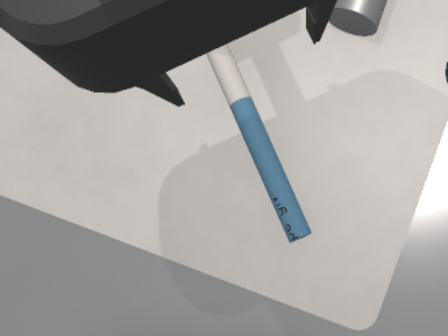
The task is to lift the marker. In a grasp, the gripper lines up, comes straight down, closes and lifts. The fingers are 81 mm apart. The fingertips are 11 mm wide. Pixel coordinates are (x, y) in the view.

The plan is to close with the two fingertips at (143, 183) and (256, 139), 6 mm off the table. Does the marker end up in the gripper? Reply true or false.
false
